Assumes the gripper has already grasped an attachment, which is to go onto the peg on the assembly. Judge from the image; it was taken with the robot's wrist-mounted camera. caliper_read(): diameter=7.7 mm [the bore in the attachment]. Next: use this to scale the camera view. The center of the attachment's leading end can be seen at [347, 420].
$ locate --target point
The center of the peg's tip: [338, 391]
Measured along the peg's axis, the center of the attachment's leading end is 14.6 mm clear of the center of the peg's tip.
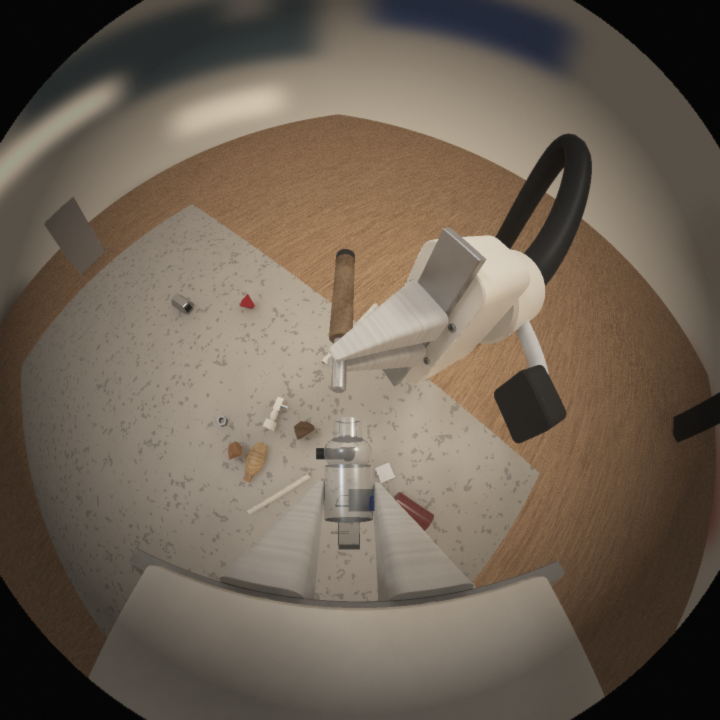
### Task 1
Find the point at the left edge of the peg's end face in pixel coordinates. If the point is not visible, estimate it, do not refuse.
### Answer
[332, 390]
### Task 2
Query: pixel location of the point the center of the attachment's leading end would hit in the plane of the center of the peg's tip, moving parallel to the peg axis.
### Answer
[348, 389]
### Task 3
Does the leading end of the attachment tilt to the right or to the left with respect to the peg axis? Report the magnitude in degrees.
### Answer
left, 1 degree
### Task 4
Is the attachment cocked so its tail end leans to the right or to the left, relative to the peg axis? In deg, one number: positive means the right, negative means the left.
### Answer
1
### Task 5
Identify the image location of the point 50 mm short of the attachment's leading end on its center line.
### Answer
[348, 536]
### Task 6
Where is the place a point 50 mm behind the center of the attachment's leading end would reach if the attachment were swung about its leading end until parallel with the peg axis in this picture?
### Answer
[345, 536]
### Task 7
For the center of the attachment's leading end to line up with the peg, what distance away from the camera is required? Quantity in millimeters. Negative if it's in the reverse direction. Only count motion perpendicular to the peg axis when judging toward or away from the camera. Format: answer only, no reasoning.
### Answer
2.9
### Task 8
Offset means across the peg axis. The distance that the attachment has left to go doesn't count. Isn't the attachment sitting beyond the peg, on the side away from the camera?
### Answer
No
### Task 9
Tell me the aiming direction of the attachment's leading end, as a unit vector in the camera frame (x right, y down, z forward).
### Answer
[-0.02, -0.88, 0.47]
